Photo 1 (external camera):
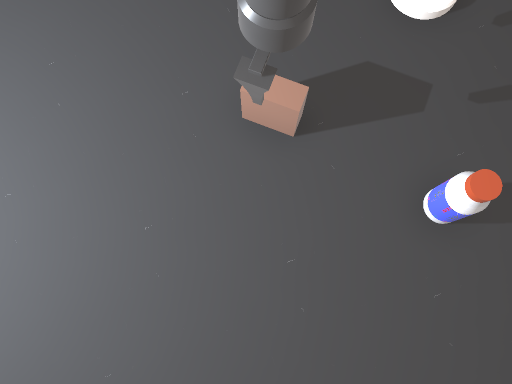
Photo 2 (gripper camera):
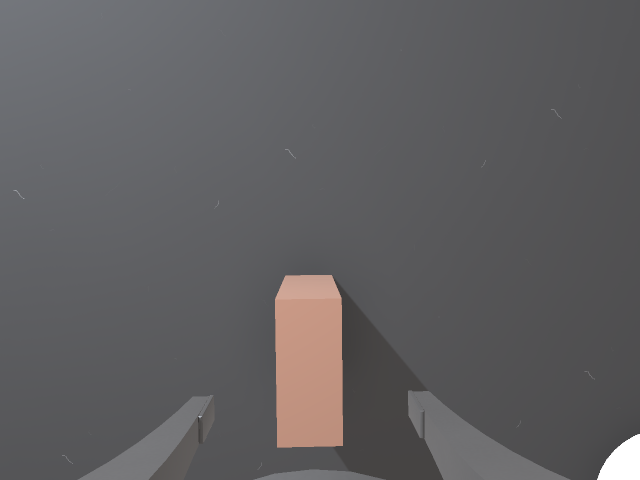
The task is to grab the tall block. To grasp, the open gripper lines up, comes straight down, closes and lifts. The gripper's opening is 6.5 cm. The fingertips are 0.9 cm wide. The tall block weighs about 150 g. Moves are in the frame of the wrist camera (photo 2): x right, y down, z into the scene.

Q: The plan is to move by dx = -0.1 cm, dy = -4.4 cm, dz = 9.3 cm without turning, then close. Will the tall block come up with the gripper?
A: No.

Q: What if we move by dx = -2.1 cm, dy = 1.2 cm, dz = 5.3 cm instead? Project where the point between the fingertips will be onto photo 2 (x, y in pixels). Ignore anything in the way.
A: (268, 388)

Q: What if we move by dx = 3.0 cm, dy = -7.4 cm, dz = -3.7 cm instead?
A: (425, 165)

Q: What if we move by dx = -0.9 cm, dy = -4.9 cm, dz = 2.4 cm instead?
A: (290, 256)

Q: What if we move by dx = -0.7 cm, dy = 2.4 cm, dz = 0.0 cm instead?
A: (289, 476)

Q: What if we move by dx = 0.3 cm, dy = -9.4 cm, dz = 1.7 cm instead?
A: (319, 136)

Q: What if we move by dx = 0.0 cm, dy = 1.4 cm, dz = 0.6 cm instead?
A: (312, 439)

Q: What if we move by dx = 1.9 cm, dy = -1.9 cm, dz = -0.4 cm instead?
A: (368, 352)

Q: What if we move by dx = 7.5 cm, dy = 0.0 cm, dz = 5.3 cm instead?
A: (478, 362)
